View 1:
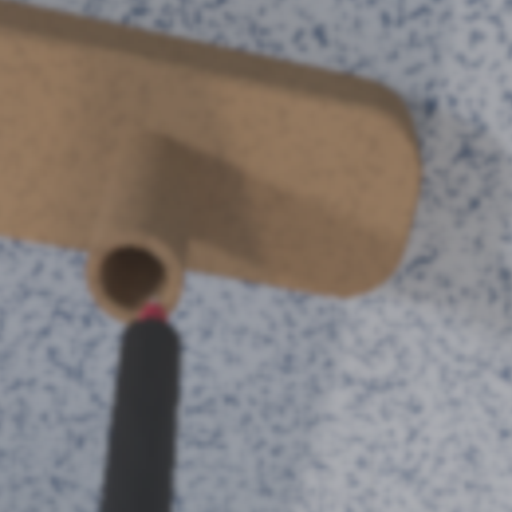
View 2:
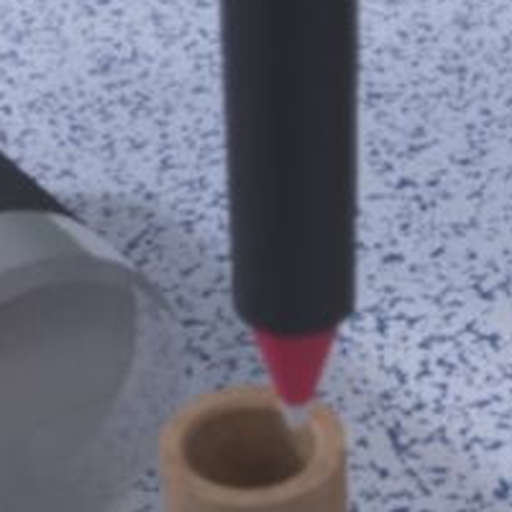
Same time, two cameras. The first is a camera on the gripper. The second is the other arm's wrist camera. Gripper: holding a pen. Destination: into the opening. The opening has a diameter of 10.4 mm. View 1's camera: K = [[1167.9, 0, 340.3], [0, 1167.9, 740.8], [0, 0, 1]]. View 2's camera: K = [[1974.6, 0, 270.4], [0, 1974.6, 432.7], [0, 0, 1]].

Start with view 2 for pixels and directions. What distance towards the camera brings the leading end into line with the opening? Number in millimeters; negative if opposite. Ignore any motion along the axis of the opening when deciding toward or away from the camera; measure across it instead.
-1

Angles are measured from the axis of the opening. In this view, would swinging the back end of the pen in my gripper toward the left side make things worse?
No

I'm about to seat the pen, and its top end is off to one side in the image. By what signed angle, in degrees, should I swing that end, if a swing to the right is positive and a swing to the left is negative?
-2°

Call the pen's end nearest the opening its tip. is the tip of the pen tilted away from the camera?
yes

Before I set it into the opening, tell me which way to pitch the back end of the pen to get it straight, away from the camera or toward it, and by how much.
Away from the camera by 3°
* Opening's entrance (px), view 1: (134, 280)
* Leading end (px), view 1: (156, 299)
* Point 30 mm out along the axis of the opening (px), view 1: (114, 384)
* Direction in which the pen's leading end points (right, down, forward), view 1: [-0.05, -0.77, 0.64]
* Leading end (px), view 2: (296, 426)
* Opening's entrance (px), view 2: (251, 442)
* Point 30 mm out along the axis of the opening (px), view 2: (224, 110)
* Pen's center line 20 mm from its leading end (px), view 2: (292, 216)
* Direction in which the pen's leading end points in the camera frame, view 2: [0.02, 0.74, 0.67]
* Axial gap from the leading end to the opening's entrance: 2 mm
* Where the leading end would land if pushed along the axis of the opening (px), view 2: (297, 448)
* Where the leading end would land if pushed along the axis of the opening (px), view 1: (157, 292)

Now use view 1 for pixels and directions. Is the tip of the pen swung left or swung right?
It's swung left.

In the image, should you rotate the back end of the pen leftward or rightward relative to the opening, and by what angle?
Leftward, 2°
